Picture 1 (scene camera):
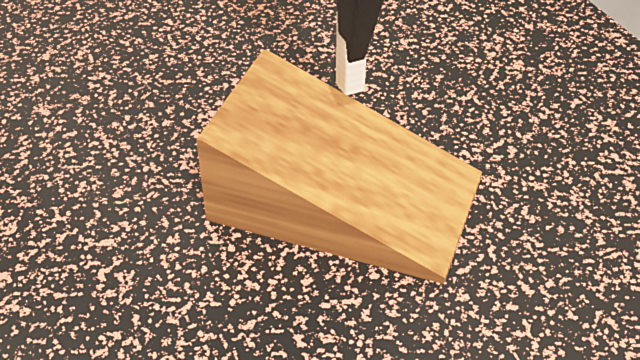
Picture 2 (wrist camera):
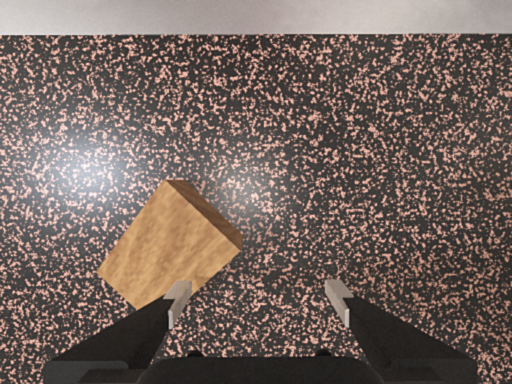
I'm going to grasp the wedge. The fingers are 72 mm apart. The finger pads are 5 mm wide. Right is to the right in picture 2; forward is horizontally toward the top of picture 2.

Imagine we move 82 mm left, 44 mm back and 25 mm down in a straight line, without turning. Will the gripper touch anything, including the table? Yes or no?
No
